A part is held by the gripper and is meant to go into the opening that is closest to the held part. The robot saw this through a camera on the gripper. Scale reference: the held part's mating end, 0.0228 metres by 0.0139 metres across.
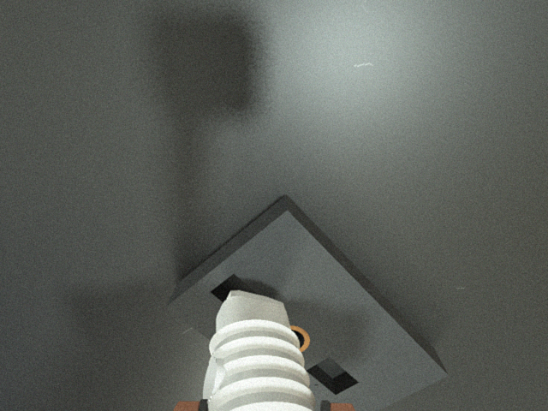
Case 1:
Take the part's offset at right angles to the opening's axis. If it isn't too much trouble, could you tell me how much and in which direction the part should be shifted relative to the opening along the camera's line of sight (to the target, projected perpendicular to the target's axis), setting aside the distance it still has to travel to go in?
1.4 mm away from the camera
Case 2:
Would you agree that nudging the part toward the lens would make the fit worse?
Yes
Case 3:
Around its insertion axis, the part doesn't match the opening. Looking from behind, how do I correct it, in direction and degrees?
Clockwise by 24°
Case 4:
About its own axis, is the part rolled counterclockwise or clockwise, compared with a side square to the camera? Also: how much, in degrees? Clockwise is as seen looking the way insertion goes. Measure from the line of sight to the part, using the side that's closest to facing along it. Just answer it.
28° clockwise
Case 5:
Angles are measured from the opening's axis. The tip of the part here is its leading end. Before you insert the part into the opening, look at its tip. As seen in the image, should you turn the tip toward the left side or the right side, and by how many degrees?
The right side, 11 degrees
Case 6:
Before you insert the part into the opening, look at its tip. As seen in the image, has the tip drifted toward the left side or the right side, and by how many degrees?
The left side, 11 degrees
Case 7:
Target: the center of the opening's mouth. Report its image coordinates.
(241, 299)
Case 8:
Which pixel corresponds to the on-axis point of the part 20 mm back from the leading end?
(254, 339)
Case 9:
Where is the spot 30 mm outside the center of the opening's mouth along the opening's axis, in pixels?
(230, 360)
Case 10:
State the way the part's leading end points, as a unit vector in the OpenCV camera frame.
[-0.16, -0.44, 0.89]
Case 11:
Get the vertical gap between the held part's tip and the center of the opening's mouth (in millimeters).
1.5
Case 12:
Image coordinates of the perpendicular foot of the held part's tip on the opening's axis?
(240, 301)
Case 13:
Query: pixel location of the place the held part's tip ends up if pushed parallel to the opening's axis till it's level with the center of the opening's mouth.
(250, 298)
